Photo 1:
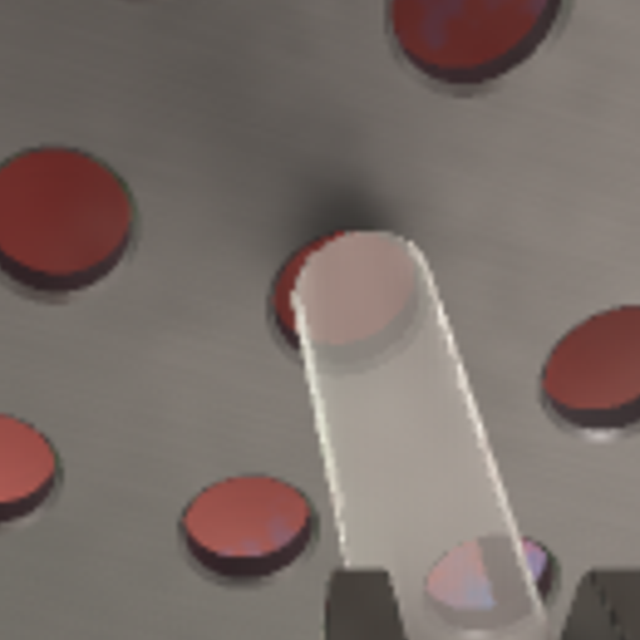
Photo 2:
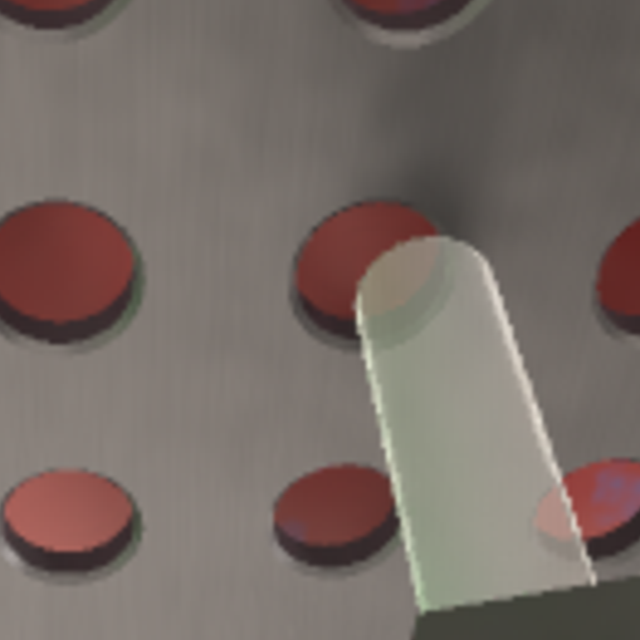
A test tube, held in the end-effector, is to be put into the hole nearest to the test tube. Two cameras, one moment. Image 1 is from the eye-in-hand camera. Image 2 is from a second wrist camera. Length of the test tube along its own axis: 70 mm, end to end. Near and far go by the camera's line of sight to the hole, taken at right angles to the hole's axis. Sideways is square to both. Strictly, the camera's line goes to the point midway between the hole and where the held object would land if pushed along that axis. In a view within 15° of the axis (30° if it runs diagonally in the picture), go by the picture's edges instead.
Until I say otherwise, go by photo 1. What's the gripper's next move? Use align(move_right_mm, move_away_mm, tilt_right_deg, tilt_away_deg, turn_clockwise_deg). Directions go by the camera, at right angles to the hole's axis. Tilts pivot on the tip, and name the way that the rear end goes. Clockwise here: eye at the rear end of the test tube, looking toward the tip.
align(-1.5, 3.7, -1, -2, 0)
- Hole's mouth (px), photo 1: [347, 304]
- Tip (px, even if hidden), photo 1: [360, 287]
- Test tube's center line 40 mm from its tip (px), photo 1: [437, 578]
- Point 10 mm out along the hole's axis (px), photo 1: [360, 360]
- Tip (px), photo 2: [422, 293]
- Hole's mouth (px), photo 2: [372, 279]
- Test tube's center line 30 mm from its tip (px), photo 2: [483, 514]
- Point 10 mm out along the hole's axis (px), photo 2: [390, 339]
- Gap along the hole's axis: 4 mm
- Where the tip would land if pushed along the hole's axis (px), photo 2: [414, 270]
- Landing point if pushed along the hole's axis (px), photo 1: [355, 266]
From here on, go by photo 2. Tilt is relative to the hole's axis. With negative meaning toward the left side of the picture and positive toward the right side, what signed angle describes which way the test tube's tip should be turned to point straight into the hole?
-2.0°
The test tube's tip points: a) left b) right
b
